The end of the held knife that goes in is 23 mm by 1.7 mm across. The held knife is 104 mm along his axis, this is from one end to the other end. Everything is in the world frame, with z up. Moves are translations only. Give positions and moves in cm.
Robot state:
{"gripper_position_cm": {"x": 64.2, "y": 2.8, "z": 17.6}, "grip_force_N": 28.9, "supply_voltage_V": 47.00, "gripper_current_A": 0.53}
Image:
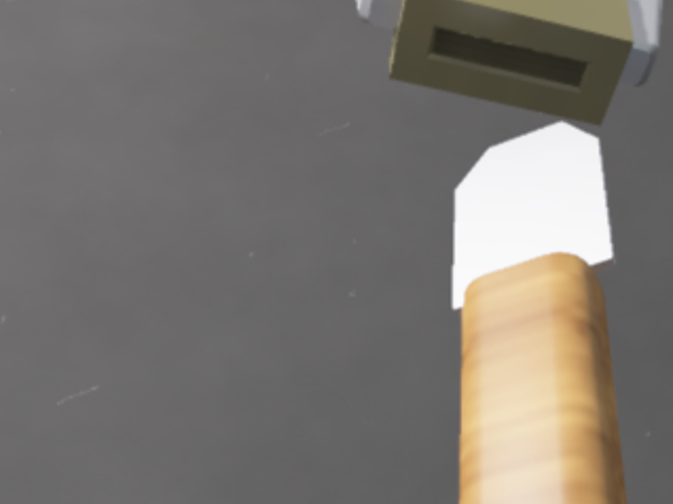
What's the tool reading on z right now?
17.6 cm
